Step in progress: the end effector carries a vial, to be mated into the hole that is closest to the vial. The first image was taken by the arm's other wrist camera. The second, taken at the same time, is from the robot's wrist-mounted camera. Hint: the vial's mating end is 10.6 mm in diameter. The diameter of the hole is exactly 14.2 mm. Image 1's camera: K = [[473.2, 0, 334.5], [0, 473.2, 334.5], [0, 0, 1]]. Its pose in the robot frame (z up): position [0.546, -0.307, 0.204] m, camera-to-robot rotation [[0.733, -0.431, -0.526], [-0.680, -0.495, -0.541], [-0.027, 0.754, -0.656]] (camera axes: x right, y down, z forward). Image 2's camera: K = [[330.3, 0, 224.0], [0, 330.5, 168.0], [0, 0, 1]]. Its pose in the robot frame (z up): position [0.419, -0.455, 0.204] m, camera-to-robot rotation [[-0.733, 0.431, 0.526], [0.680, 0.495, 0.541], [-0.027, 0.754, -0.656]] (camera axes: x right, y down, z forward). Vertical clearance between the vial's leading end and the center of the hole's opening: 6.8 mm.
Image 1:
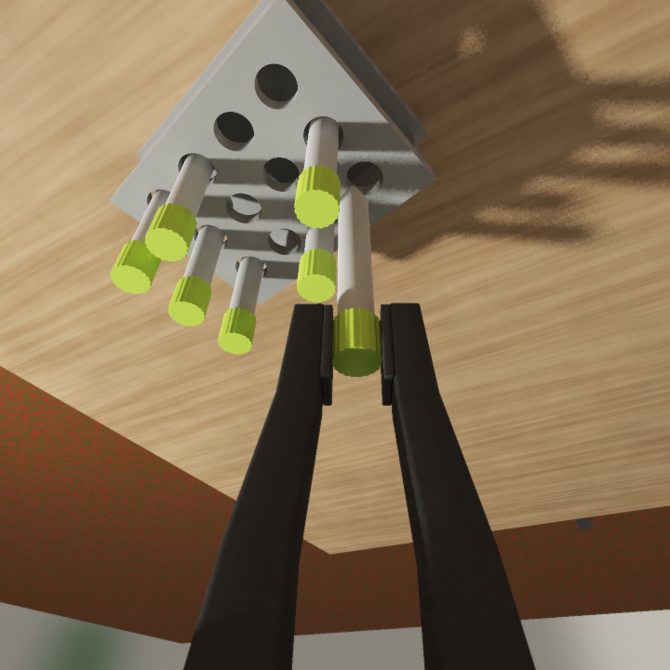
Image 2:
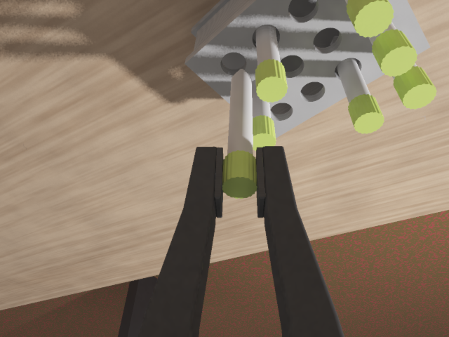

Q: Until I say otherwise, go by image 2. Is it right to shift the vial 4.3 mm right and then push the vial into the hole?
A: Not yet. That move goes the wrong way. Move the vial 4.3 mm left. Then guide it straight in.
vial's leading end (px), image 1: [352, 189]
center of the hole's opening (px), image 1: [364, 179]
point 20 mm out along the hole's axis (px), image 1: [365, 209]
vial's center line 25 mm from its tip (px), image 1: [353, 231]
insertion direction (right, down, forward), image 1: [0.03, -0.75, 0.66]
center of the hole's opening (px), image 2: [233, 64]
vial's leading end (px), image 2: [241, 70]
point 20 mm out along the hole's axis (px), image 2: [233, 85]
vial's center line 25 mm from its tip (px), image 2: [241, 99]
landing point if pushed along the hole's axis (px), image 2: [241, 64]
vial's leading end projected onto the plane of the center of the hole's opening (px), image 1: [352, 179]
